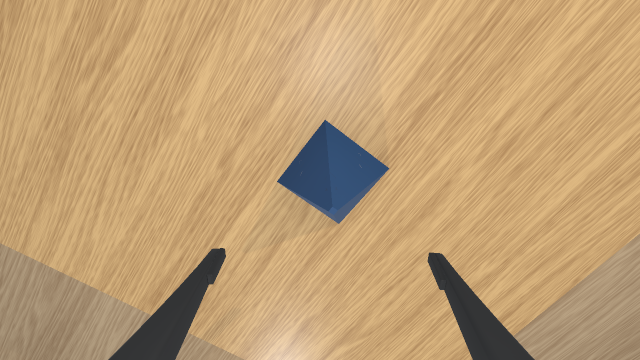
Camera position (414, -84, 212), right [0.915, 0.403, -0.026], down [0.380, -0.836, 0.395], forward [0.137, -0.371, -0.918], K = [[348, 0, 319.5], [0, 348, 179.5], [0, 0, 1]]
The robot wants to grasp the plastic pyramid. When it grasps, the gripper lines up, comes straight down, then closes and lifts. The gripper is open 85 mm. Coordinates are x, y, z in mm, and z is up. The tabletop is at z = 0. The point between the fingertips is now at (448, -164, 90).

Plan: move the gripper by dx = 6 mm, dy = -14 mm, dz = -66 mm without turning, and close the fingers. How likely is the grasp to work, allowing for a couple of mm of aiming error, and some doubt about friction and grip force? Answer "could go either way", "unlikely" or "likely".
unlikely

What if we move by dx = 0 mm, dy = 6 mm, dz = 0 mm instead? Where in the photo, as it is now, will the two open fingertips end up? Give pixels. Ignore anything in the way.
(230, 241) and (435, 245)

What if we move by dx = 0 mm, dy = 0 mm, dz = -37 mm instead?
(245, 210) and (409, 213)
